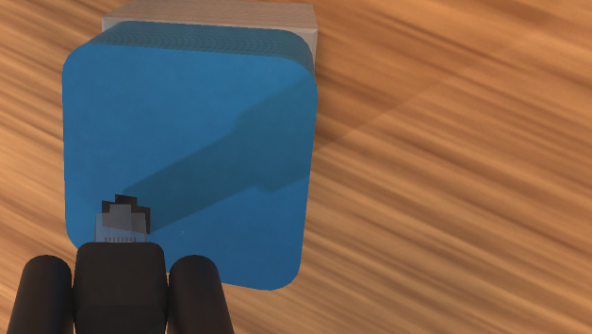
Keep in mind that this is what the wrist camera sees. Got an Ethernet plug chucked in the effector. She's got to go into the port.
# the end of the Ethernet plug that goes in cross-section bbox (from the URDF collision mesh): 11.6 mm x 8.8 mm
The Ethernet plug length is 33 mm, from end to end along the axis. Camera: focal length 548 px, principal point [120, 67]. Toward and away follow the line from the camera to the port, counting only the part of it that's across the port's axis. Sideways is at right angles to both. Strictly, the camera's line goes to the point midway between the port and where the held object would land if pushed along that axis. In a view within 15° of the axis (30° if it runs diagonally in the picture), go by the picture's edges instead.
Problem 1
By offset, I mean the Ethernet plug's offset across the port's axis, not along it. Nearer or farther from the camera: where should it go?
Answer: nearer

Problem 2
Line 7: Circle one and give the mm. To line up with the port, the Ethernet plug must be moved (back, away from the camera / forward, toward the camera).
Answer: Forward, toward the camera, 1.2 mm

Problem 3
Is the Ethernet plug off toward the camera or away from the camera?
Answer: away from the camera

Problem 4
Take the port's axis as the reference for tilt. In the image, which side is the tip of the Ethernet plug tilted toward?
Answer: Left
